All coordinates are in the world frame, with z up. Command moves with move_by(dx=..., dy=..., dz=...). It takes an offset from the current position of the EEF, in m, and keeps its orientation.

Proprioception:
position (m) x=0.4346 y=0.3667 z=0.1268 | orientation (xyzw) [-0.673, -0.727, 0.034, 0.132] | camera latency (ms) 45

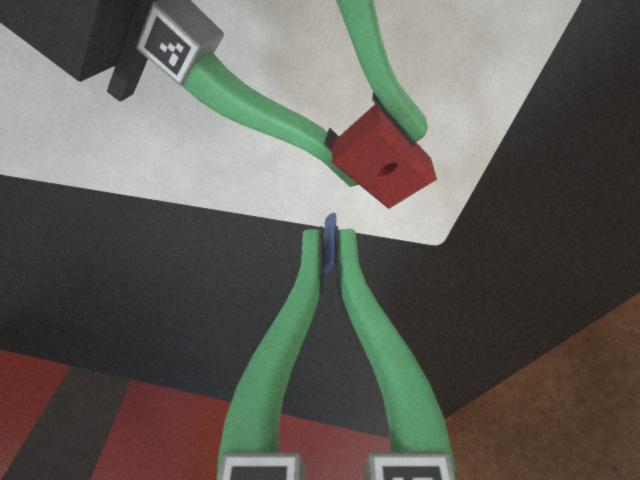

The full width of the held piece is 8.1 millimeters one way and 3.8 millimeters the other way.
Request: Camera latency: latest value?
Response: 45 ms
